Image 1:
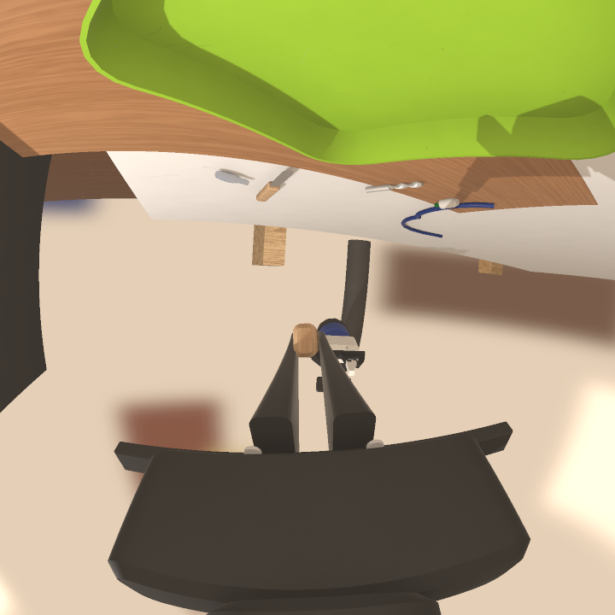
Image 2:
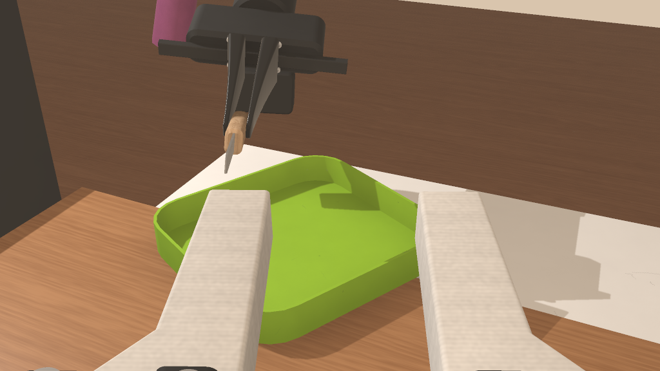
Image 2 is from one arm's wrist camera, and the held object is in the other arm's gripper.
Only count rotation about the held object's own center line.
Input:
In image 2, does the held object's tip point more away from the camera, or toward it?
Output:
toward
